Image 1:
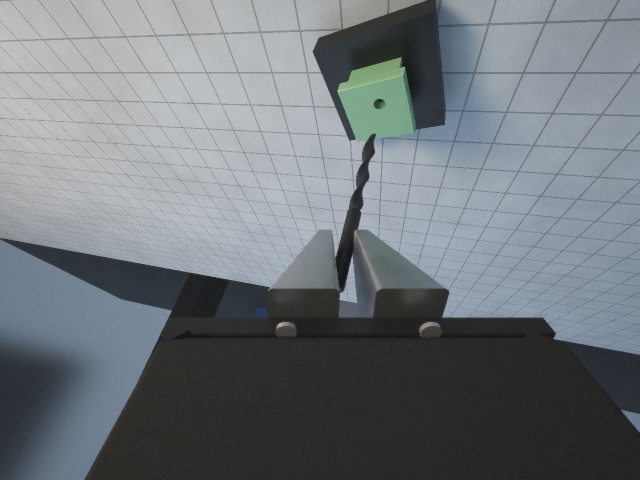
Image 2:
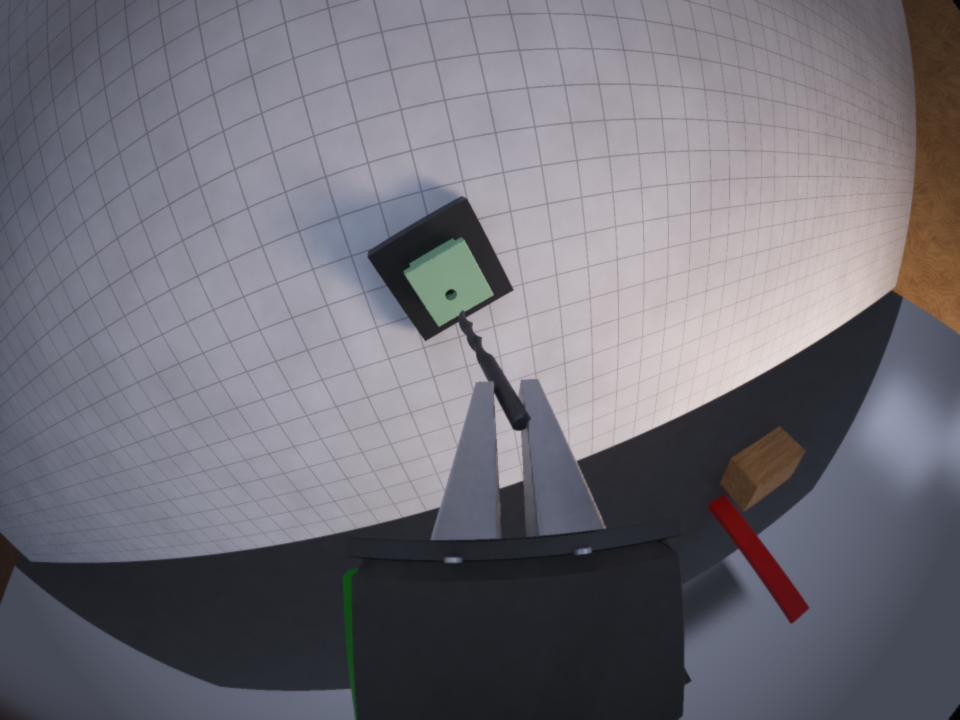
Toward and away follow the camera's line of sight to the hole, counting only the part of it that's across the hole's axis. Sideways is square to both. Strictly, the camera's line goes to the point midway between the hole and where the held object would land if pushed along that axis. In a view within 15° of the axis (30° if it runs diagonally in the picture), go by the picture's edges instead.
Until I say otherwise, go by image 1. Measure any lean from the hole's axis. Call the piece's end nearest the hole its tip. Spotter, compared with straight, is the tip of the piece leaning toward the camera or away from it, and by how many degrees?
Toward the camera, 1.8°
